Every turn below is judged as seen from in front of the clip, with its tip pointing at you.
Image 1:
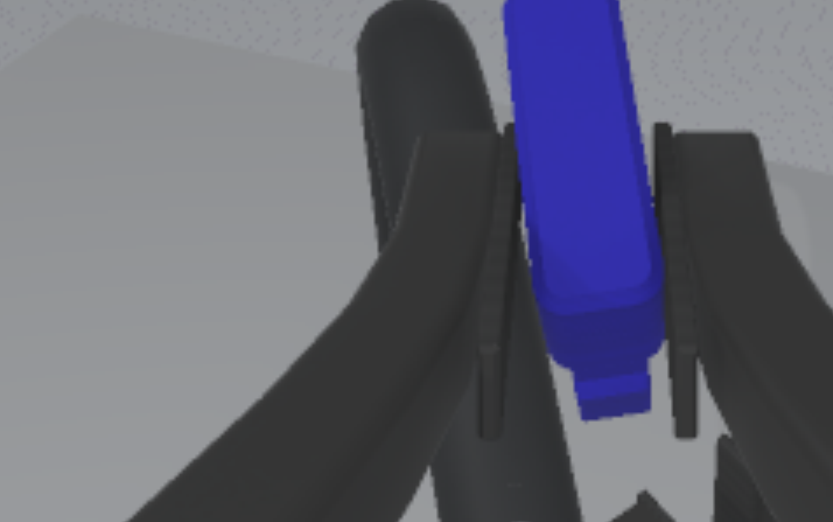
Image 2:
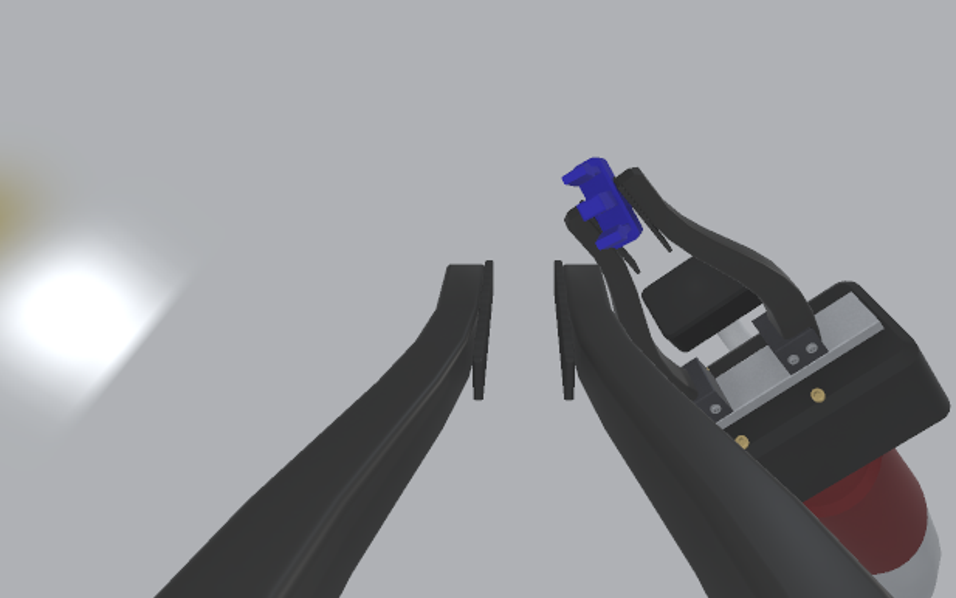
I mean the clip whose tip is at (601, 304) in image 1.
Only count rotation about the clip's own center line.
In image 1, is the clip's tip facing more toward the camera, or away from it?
away
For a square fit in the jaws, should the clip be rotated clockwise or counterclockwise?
counterclockwise
